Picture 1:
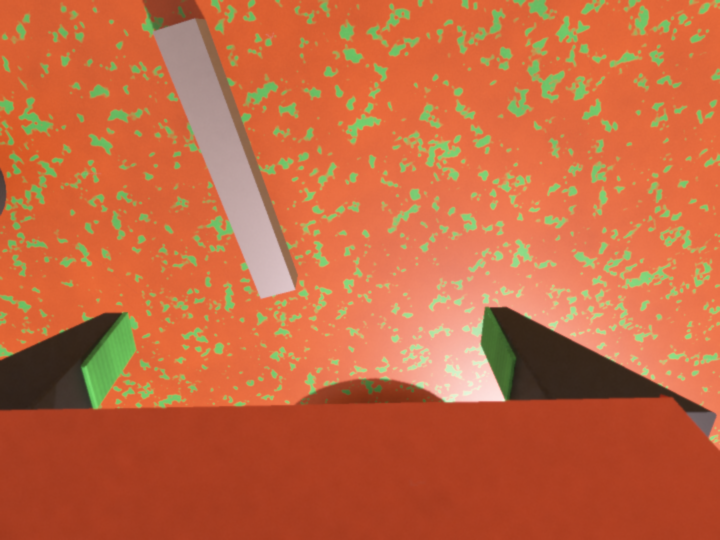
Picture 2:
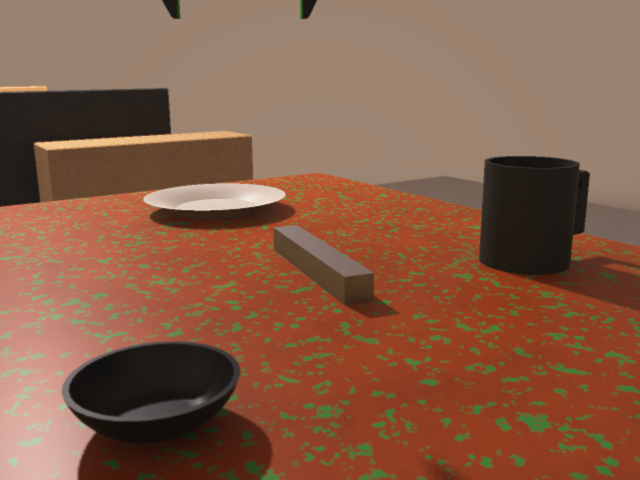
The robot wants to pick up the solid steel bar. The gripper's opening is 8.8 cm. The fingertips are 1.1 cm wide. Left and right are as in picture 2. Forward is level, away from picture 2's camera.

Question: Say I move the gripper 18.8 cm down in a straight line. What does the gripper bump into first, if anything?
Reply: The solid steel bar
